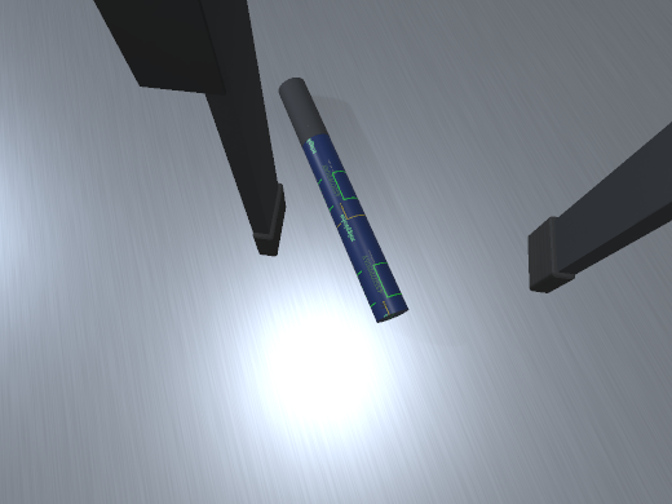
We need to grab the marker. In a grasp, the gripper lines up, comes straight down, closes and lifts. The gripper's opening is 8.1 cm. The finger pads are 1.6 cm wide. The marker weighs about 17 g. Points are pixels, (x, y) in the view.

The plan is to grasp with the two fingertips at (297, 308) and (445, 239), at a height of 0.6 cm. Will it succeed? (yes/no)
yes
